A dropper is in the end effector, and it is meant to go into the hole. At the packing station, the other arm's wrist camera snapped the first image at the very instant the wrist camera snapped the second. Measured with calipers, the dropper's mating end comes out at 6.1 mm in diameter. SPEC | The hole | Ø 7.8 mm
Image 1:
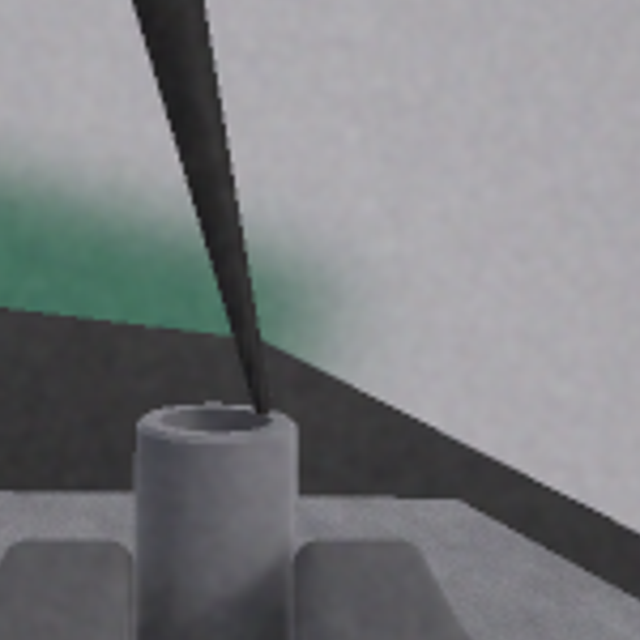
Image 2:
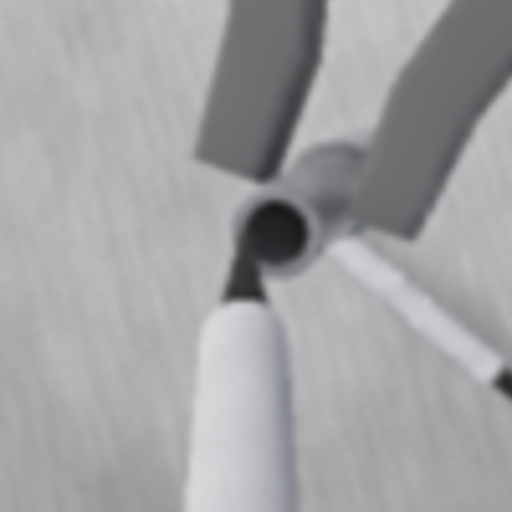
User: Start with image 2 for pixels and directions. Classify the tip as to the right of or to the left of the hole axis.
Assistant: Left

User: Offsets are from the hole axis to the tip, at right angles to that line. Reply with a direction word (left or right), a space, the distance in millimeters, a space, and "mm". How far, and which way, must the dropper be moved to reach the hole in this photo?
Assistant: right 3.6 mm

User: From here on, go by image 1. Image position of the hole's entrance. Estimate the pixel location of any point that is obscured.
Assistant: (216, 419)

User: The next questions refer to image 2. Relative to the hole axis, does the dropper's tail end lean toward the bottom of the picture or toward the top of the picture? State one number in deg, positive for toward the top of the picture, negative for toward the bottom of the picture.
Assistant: -6

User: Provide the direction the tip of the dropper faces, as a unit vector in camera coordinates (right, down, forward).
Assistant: [0.03, -0.24, 0.97]

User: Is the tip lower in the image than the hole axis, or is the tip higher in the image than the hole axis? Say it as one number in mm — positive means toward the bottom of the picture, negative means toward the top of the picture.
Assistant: 0.0

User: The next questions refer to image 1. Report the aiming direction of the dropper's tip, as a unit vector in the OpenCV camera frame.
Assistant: [0.23, 0.97, 0.06]

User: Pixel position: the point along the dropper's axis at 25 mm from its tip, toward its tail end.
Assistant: (183, 64)

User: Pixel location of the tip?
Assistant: (264, 412)

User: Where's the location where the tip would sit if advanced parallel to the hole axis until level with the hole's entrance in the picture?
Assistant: (264, 416)

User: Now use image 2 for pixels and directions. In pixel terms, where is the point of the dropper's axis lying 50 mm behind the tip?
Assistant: (244, 379)

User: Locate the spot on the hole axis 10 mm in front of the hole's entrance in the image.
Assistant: (258, 245)

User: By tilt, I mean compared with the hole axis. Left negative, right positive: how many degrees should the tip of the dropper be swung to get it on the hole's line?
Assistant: 12°

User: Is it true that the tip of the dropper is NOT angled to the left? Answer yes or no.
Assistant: no

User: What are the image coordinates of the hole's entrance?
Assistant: (276, 232)

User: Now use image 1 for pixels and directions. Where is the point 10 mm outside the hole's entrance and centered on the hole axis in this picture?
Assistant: (217, 277)

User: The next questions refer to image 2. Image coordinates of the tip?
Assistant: (245, 231)

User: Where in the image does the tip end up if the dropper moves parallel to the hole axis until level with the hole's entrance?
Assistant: (245, 231)

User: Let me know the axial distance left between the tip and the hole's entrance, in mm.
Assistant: 0.3 mm

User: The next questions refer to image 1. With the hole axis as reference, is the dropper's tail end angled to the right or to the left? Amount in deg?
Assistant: Left, 14°

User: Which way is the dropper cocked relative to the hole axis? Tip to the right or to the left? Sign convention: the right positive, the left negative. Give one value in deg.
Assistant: 14
